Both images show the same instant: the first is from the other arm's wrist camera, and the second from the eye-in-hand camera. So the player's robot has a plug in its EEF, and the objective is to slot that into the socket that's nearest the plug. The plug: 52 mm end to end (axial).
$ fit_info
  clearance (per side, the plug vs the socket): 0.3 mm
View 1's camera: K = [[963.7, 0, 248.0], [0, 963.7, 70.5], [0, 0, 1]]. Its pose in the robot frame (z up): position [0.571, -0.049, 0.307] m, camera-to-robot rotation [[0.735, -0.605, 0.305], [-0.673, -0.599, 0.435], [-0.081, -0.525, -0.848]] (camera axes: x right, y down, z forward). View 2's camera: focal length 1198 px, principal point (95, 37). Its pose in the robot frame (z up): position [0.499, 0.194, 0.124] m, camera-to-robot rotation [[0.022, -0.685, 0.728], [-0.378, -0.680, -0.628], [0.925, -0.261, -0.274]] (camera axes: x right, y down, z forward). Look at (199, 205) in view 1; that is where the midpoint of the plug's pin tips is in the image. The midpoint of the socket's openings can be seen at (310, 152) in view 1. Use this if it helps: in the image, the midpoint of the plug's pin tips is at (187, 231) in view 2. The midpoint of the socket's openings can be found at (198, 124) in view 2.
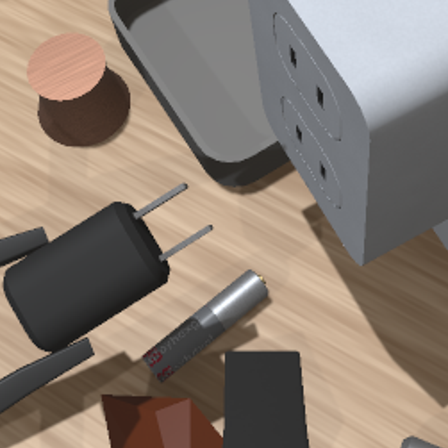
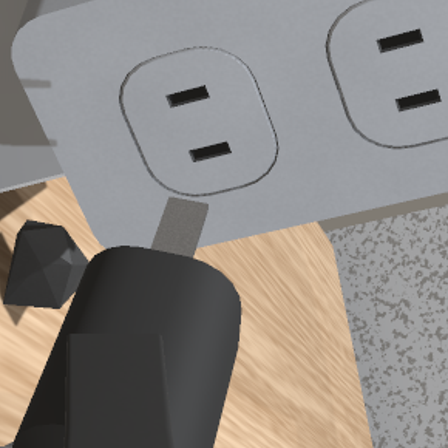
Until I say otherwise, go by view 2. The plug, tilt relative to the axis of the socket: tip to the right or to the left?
right
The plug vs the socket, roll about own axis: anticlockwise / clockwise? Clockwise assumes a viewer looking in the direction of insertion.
clockwise
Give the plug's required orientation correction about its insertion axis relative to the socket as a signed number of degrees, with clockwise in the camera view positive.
-22°
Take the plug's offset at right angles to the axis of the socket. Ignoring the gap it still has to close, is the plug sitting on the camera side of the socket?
Yes
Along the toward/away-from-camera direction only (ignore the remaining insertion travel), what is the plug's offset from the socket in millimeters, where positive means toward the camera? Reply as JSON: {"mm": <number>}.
{"mm": 1}
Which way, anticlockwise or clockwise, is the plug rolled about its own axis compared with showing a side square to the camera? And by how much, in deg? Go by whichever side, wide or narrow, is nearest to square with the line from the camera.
anticlockwise, 11°
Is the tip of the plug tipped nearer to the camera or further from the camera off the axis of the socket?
nearer
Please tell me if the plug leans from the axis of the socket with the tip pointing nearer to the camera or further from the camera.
nearer
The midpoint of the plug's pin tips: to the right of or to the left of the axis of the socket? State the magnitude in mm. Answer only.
0 mm
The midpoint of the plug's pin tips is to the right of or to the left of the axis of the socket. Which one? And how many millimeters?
0 mm
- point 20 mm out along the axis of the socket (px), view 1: (244, 187)
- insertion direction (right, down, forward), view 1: [0.88, -0.43, 0.18]
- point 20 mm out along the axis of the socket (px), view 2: (193, 189)
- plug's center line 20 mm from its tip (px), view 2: (157, 323)
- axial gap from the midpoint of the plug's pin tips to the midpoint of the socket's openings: 33 mm
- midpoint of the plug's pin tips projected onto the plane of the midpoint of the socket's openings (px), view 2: (196, 119)
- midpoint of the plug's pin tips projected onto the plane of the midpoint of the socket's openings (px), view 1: (308, 149)
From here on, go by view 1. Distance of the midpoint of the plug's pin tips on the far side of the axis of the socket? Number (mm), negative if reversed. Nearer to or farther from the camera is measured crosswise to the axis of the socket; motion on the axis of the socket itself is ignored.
+1
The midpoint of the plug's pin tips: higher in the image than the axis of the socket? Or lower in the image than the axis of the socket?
higher
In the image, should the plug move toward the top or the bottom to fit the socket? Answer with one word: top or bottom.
bottom
